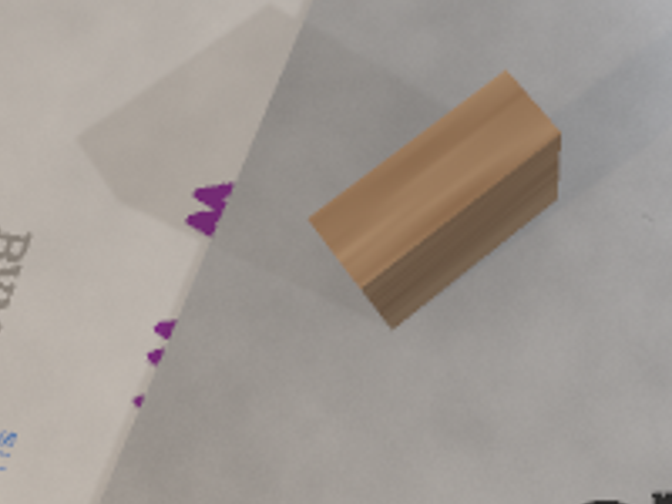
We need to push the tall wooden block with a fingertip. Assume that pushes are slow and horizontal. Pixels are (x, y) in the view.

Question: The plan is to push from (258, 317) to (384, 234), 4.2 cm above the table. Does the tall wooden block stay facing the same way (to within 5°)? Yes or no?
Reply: Yes
